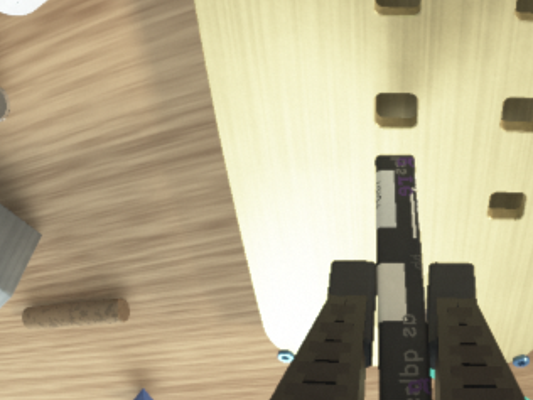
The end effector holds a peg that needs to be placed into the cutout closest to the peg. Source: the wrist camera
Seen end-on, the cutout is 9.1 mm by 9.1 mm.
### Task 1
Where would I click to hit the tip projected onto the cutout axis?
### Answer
[394, 141]
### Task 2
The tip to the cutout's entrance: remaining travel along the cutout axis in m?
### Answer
0.011 m
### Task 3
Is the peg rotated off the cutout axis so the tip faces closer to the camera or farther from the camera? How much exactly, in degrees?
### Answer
2 degrees closer
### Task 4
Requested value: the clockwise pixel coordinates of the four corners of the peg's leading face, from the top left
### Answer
[374, 154], [414, 154], [413, 182], [375, 183]
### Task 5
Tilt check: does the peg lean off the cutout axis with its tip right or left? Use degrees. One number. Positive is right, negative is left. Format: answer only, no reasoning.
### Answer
-3
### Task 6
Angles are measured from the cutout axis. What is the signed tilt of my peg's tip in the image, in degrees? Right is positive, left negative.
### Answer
-3°
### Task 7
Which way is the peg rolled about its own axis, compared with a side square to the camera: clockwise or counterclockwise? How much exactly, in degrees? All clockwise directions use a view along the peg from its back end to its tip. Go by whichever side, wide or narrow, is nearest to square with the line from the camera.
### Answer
2 degrees clockwise
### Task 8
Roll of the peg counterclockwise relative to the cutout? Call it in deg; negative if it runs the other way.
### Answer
0
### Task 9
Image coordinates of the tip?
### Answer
[394, 169]
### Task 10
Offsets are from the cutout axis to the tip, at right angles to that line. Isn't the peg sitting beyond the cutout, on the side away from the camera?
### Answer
Yes
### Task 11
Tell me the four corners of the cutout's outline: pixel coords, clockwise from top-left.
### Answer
[374, 93], [417, 94], [416, 128], [375, 127]
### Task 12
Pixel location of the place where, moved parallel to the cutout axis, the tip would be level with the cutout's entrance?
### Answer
[395, 138]
